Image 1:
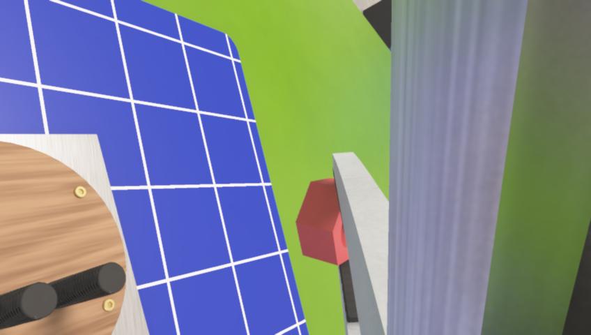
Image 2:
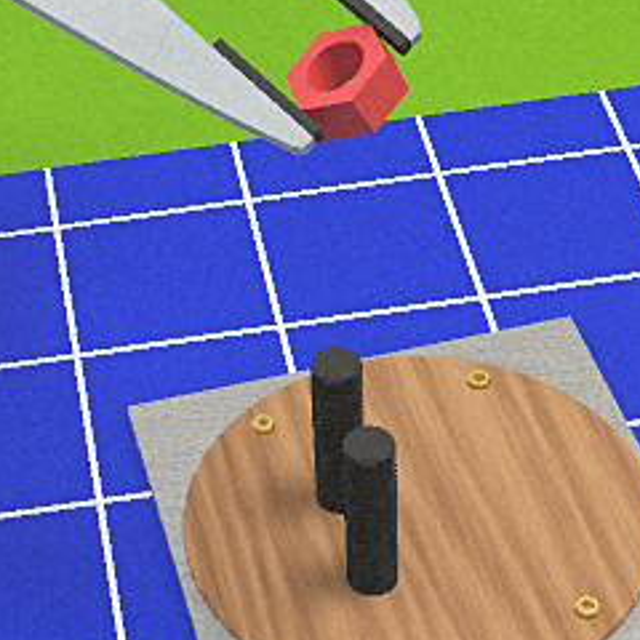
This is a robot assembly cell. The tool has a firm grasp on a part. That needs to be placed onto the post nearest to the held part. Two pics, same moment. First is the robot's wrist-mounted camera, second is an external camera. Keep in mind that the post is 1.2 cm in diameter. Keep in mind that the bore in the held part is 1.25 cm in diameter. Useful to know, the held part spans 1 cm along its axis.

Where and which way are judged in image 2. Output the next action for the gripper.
Tilt the part's rear end 26° to the right and 9° further from the camera, pivoting on its leading end. Then push it straight on.
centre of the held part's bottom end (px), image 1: [315, 215]
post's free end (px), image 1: [112, 277]
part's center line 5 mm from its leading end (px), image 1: [332, 219]
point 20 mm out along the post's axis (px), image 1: [145, 267]
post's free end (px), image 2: [368, 443]
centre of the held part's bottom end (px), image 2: [359, 99]
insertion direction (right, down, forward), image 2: [0.07, 0.76, 0.64]
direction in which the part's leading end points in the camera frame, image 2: [0.50, 0.57, 0.65]
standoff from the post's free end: 93 mm
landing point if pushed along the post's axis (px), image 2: [368, 443]
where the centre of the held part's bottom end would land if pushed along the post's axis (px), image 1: [112, 277]
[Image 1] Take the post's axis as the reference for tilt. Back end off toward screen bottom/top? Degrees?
Toward screen bottom, 27°
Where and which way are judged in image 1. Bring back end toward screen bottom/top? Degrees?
Toward screen top, 27°
